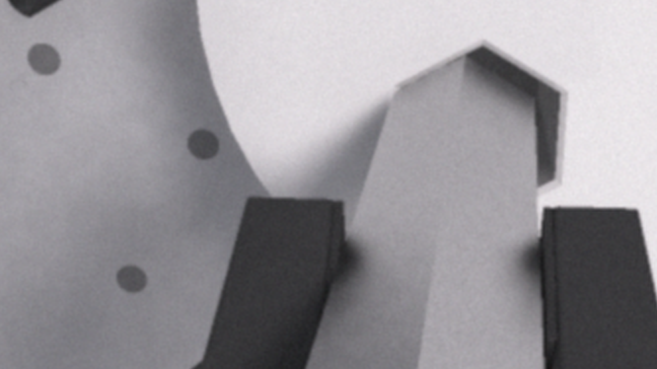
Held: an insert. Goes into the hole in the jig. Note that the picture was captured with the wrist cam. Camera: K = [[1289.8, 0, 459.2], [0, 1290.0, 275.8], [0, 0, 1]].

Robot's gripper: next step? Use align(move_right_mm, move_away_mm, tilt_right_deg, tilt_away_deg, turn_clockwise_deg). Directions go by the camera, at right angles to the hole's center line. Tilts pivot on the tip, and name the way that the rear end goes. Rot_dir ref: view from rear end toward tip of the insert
align(2.5, 0.7, 3, 0, 0)
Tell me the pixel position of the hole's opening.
[479, 136]
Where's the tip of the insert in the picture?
[462, 134]
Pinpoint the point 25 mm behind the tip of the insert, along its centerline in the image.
[455, 192]
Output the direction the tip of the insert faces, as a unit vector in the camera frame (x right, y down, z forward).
[0.04, -0.41, 0.91]
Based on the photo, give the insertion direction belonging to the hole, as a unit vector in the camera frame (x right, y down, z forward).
[0.00, -0.41, 0.91]
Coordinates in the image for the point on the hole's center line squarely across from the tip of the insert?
[479, 137]
